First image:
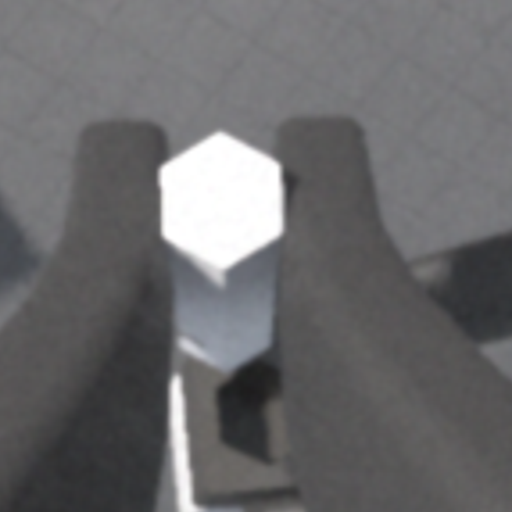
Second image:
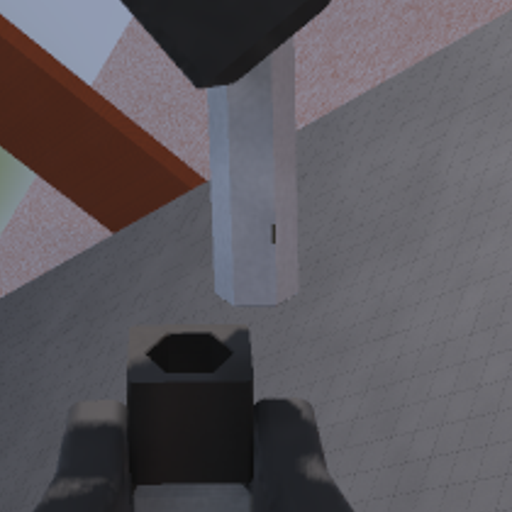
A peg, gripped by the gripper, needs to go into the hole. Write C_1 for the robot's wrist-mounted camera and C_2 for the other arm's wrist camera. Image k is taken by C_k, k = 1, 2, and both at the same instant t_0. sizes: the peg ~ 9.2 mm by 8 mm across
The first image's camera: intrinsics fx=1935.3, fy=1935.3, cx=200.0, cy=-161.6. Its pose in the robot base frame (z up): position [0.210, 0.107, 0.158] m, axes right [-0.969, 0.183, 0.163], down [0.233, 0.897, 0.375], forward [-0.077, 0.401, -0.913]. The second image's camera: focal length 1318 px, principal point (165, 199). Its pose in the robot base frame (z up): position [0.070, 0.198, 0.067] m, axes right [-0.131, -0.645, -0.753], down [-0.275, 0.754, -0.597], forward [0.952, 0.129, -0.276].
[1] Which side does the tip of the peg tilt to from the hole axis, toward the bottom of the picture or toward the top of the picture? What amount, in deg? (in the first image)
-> 2° up
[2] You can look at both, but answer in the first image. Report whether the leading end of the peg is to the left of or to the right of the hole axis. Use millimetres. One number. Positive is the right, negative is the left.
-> -4.1
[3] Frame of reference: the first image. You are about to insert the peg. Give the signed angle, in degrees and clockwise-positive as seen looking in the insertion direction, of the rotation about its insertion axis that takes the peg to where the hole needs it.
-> -5°
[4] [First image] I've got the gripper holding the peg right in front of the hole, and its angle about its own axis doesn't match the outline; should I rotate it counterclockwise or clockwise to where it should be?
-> Rotate it 5° counterclockwise.
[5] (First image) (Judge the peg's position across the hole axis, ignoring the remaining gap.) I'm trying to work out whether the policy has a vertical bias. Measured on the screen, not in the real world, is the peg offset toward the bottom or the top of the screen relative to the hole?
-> Top
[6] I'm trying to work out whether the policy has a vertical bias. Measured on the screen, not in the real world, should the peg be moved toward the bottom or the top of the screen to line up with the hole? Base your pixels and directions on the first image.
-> Bottom
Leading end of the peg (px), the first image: (225, 321)
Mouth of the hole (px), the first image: (263, 411)
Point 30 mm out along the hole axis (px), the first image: (315, 347)
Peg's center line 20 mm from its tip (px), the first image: (224, 279)
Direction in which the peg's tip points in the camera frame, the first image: [0.02, 0.40, 0.92]
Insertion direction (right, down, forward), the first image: [-0.11, 0.43, 0.90]
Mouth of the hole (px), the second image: (189, 352)
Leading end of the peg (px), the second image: (256, 295)
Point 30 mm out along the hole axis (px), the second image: (185, 93)
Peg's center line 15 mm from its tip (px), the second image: (253, 163)
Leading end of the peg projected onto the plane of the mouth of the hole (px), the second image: (256, 335)
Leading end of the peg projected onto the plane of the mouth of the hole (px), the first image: (218, 332)
